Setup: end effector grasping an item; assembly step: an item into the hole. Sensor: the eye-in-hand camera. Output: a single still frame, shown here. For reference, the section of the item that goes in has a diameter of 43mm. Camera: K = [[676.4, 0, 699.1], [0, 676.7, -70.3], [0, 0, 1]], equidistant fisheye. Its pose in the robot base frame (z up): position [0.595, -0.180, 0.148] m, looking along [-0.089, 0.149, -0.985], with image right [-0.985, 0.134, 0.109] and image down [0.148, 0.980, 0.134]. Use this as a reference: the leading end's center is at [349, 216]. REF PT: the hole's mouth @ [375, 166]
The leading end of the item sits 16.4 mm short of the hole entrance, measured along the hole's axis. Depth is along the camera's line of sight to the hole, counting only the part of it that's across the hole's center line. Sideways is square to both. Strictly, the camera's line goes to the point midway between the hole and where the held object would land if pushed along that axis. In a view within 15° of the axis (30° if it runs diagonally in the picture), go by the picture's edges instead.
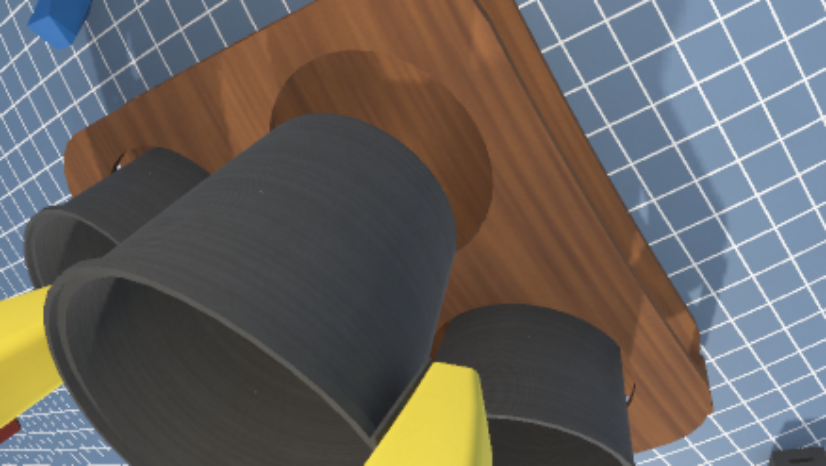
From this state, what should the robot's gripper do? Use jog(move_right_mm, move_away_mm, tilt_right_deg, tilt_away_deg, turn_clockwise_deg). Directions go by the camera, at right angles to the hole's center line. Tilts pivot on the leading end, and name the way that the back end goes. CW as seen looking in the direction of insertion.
jog(-1.4, -2.3, 0, 0, 0)
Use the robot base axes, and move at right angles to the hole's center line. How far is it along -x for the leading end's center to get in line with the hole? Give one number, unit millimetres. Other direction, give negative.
0.8
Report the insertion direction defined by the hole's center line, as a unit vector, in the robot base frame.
[0.00, 0.00, -1.00]
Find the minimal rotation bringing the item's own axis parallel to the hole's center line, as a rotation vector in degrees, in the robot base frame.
[0, 0, 0]
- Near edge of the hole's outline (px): [436, 79]
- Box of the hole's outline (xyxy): [269, 50, 492, 265]
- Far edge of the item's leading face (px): [307, 278]
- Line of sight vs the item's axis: 40°
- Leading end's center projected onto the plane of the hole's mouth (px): [375, 177]
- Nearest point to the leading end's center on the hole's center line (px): [348, 204]
